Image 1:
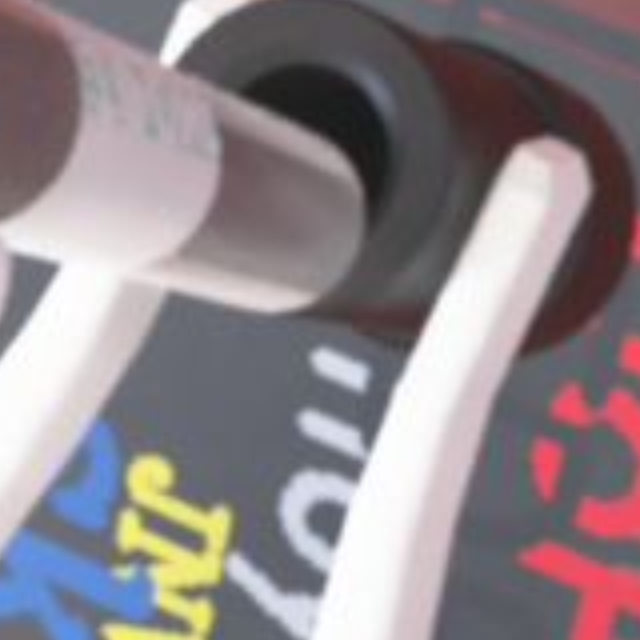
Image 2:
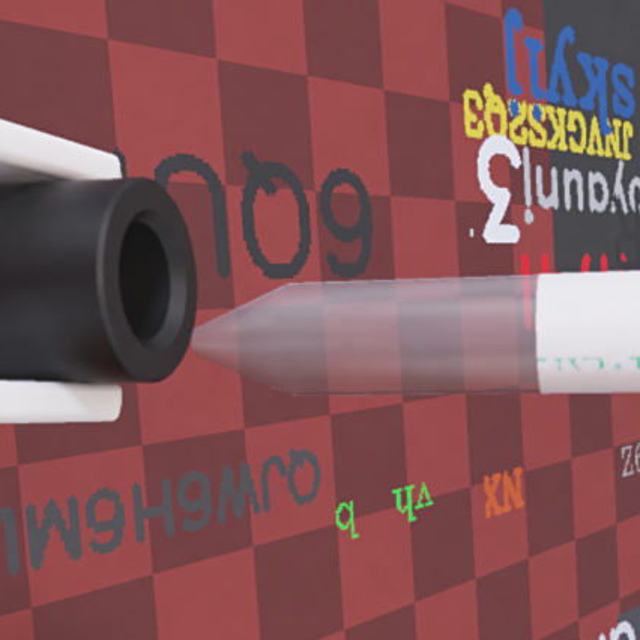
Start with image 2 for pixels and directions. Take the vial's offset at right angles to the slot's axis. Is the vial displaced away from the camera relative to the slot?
No
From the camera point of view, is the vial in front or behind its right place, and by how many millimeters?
In front, 3.6 mm
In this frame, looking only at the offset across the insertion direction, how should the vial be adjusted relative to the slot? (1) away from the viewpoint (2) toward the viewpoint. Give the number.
1
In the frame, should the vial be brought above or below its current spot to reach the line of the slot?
Above
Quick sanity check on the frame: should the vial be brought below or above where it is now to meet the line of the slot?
Above
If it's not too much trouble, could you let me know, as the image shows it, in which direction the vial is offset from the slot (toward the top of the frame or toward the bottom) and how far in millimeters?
Toward the bottom of the frame, 5.9 mm
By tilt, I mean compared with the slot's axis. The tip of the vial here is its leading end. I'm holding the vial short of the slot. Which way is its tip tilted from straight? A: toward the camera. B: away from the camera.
A
